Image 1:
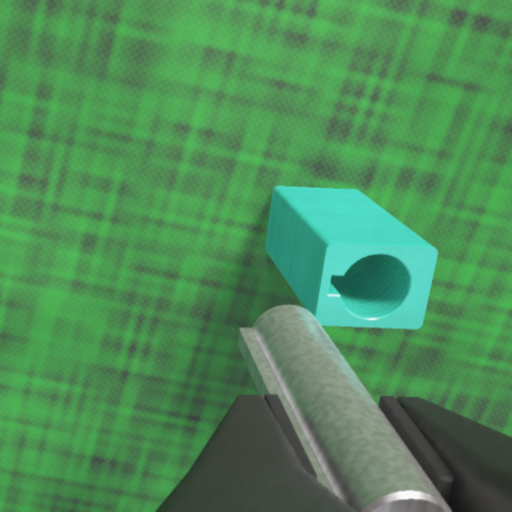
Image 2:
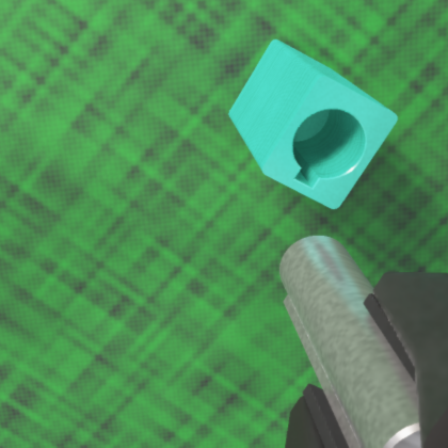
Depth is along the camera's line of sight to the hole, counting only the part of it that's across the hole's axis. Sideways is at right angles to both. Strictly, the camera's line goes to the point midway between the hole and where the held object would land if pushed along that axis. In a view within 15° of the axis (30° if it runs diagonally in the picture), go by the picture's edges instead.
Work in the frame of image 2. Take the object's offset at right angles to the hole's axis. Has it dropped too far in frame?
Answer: Yes
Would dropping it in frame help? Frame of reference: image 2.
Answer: No
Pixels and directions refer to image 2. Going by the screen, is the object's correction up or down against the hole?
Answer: The correction is up on the screen.
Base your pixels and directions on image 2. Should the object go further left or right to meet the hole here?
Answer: right
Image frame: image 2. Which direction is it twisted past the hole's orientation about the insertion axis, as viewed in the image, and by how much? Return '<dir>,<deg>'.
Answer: counterclockwise,2
